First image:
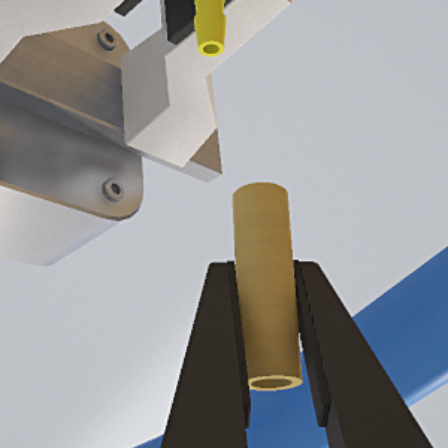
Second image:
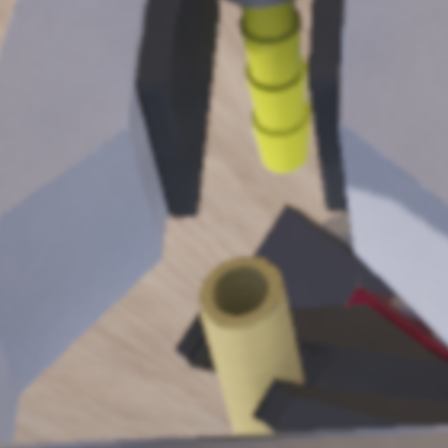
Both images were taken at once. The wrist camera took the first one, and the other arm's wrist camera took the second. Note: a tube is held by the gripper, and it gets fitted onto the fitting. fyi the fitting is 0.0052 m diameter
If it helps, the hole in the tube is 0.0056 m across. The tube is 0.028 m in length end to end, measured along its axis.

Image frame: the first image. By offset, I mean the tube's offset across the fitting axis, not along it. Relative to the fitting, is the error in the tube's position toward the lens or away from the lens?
Away from the lens
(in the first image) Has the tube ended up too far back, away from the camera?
Yes
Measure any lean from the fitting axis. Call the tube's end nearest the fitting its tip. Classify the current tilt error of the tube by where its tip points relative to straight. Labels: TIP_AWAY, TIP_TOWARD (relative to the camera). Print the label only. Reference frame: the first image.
TIP_AWAY
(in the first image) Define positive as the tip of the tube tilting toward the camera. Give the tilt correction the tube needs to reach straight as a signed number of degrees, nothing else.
3
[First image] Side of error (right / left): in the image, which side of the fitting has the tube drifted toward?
Right
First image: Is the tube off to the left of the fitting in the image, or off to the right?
It's off to the right.
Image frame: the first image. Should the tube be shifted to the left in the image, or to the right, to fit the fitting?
It should be shifted to the left.
